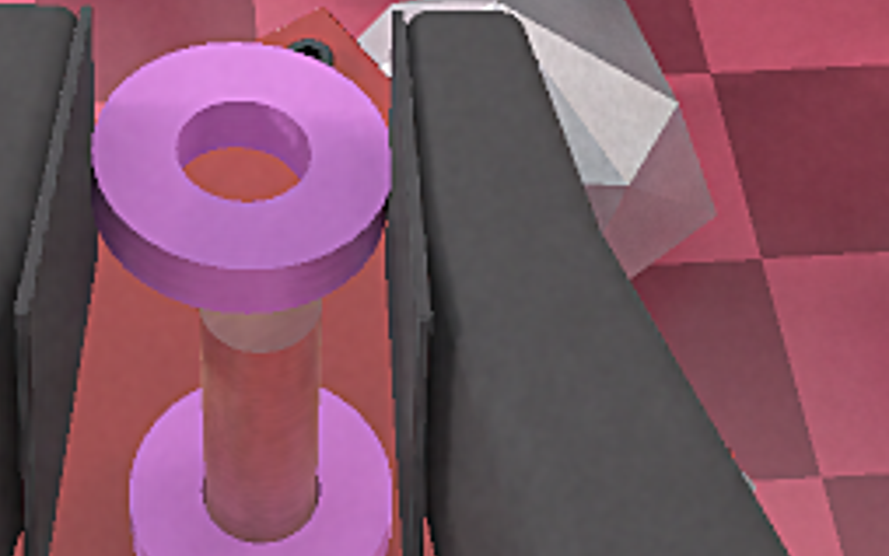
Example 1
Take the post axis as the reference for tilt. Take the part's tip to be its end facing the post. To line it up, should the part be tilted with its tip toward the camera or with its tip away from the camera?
Tilt it 4° with its tip away from the camera.
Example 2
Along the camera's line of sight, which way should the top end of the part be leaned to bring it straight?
Toward the camera
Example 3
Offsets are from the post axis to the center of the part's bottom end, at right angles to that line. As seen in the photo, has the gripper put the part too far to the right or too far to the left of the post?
It has put it too far to the left.
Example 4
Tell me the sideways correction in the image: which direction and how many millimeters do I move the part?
Right, 1.3 mm
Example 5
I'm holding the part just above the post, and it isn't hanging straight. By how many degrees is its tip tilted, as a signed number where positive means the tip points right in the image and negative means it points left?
-4°
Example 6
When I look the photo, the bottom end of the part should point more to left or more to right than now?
right
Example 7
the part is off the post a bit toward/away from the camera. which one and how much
away, 2.8 mm
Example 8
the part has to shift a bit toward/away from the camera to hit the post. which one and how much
toward, 2.8 mm
